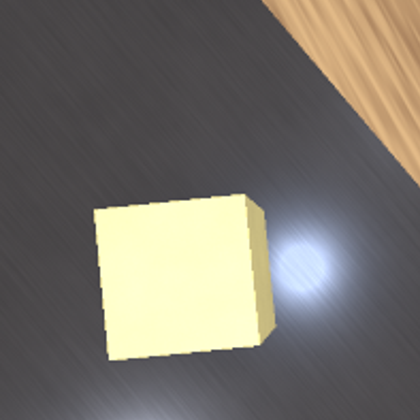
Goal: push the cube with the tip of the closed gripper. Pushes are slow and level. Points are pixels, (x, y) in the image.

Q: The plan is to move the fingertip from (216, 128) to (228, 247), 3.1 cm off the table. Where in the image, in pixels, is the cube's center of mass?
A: (196, 275)

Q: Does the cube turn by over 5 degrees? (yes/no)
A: yes
